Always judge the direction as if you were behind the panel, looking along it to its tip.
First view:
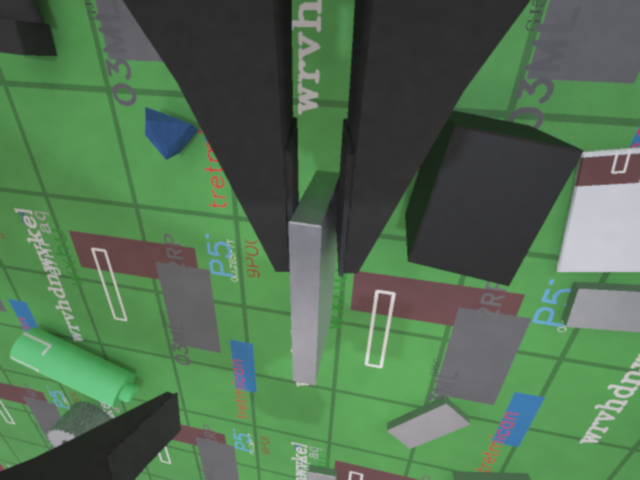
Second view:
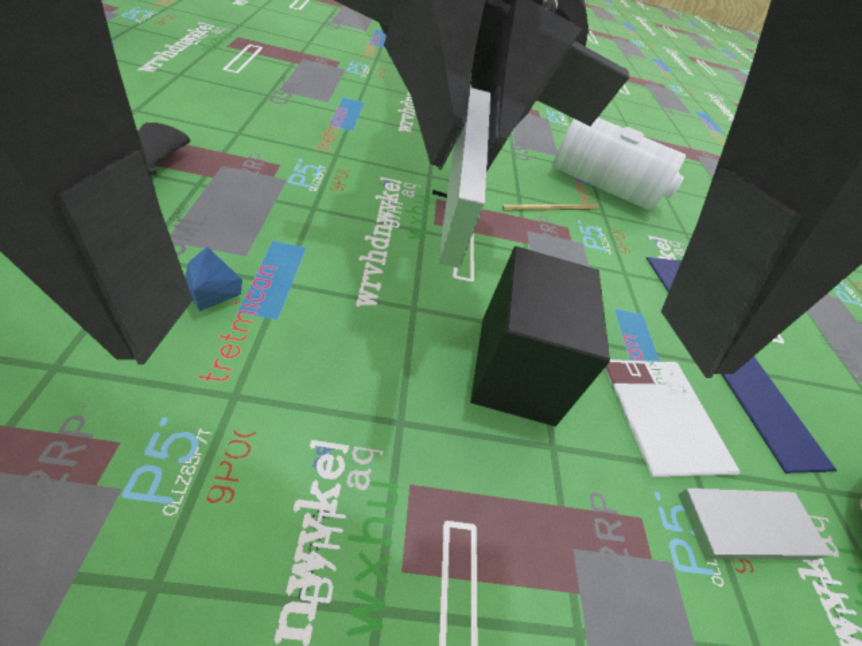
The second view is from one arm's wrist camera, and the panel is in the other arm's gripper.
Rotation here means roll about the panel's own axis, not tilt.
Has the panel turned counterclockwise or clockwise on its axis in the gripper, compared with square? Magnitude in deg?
Clockwise, 11.3°
